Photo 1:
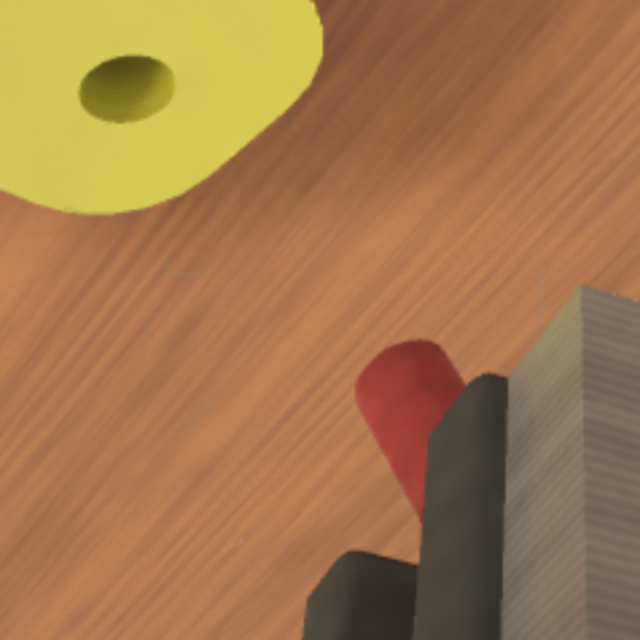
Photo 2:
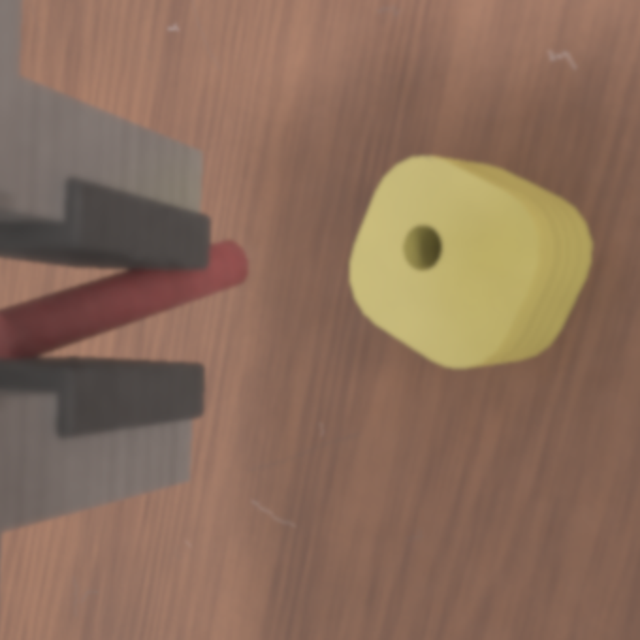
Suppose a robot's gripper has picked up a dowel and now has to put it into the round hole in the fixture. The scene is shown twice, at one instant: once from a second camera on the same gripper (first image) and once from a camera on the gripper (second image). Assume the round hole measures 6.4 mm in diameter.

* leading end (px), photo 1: [399, 375]
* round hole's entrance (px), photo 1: [127, 89]
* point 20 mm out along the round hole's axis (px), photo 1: [176, 331]
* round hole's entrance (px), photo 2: [422, 247]
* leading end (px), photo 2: [234, 262]
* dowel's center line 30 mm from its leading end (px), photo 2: [35, 327]
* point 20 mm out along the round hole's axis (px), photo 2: [332, 245]
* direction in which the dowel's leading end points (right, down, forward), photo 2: [0.68, -0.28, 0.68]
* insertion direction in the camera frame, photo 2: [0.65, -0.05, 0.75]
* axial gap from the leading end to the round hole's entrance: 24.8 mm
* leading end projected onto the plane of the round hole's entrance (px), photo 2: [351, 262]
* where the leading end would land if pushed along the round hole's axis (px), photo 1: [306, 83]

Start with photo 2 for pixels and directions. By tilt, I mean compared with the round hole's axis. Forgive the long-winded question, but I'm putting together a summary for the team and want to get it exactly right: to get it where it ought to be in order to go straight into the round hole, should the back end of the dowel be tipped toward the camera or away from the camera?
Toward

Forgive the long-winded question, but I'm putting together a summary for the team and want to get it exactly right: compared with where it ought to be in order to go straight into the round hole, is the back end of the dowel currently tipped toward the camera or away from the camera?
Away

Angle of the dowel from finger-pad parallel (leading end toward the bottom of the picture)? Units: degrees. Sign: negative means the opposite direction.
-18

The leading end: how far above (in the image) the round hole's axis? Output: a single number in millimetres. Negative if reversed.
-2.2

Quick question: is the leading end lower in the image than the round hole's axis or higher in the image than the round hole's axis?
lower

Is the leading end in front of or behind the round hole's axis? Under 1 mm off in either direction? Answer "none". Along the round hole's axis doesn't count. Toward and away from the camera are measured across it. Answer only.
behind

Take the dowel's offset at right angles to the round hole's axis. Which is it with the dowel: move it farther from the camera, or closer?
Move it closer to the camera, 12.1 mm.

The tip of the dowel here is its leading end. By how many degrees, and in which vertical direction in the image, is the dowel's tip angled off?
14° up

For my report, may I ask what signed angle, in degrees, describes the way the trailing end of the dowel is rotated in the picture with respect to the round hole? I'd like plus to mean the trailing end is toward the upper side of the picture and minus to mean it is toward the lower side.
-14°
